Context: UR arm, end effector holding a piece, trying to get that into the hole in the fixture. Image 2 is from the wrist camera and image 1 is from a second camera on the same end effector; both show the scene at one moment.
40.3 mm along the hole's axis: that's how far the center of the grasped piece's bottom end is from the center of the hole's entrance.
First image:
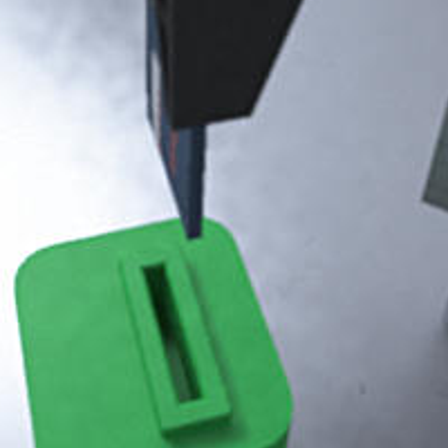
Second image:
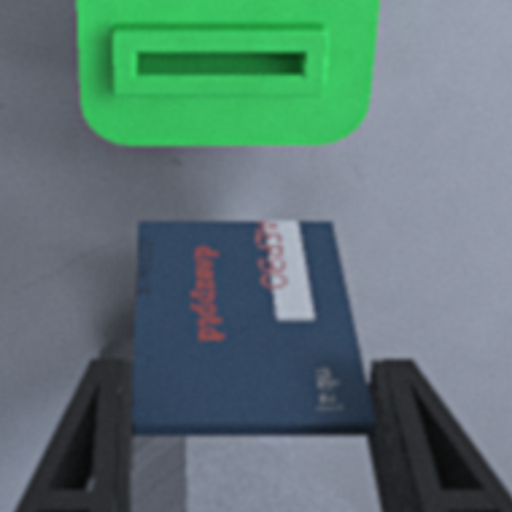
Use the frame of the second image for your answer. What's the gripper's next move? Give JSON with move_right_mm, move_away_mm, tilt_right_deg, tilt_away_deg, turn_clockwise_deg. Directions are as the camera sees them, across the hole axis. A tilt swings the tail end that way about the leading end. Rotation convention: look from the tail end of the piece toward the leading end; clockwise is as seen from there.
{"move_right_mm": -0.1, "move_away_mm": 0.1, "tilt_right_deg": 0, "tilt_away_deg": 0, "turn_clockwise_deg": 0}
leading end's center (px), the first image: [172, 173]
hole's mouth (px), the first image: [171, 329]
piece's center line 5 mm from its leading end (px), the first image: [172, 149]
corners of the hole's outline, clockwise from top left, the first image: [143, 268], [165, 263], [204, 397], [179, 403]
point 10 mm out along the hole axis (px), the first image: [172, 295]
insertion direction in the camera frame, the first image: [-0.01, 0.77, 0.63]
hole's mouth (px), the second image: [219, 65]
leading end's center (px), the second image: [235, 226]
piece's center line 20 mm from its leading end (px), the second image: [245, 343]
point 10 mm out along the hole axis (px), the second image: [222, 99]
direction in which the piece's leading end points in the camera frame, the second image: [0.00, -0.45, 0.89]
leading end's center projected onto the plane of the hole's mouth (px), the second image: [220, 65]
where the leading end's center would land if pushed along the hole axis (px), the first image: [171, 328]
